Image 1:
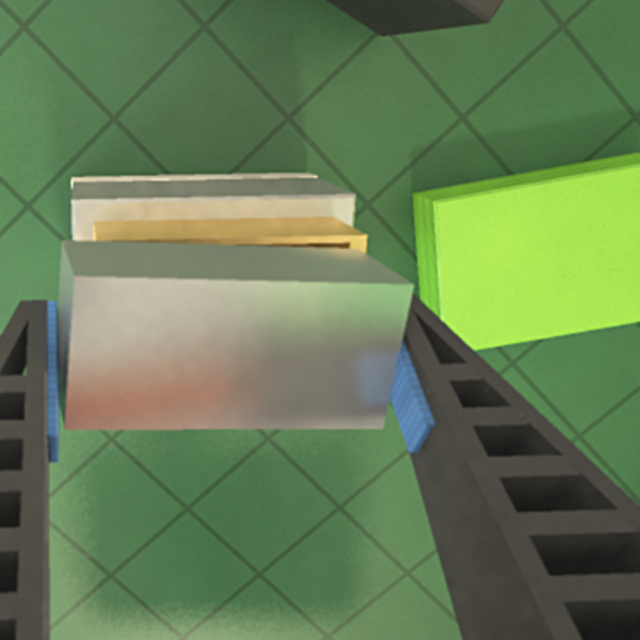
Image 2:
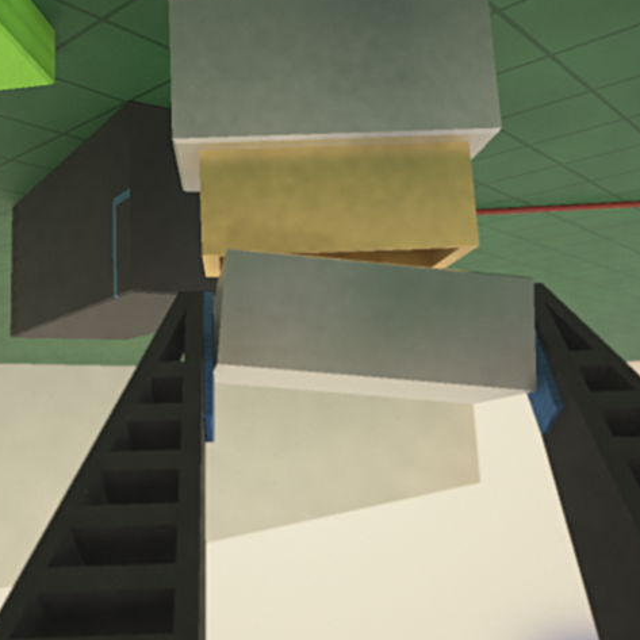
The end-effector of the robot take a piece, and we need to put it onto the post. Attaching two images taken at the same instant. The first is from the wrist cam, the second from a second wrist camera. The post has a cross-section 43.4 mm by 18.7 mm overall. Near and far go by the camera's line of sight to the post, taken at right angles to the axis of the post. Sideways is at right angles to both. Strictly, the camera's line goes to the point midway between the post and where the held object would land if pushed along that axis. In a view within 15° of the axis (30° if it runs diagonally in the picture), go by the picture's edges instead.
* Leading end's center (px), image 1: (205, 311)
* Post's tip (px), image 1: (229, 294)
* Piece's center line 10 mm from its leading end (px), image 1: (223, 336)
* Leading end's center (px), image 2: (363, 280)
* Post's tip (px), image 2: (333, 262)
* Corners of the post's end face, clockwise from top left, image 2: (202, 255), (479, 245), (444, 268), (206, 276)
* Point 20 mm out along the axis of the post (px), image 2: (340, 381)
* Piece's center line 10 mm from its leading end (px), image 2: (361, 340)
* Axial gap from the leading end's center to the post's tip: 3.6 mm
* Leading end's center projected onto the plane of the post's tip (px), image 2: (361, 259)
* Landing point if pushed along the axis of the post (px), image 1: (201, 305)
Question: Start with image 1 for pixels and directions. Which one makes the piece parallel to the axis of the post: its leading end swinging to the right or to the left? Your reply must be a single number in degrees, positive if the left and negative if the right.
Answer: -3
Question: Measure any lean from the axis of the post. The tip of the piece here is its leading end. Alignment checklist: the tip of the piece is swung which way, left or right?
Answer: left
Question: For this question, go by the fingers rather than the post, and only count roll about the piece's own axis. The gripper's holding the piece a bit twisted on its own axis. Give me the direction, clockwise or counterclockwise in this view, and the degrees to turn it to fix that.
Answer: Counterclockwise, 5°
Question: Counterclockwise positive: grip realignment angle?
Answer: +5°
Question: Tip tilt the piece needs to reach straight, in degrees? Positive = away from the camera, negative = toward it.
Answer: +7°
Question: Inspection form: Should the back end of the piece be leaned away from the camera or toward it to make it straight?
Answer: The back end should be leaned 7° toward the camera.
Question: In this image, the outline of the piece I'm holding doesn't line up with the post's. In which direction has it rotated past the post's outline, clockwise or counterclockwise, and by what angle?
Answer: Clockwise, 5°.
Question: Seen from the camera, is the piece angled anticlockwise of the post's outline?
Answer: No
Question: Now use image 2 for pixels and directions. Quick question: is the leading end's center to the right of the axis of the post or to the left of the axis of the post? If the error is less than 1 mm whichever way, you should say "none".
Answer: Right
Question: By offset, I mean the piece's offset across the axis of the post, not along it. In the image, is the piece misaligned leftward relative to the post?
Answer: No
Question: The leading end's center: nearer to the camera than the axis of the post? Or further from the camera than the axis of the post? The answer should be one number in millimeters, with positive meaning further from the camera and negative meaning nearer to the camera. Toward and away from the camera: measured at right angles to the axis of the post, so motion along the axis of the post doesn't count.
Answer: -1.0
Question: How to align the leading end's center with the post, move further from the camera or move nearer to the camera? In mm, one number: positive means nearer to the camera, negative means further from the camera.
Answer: -1.0
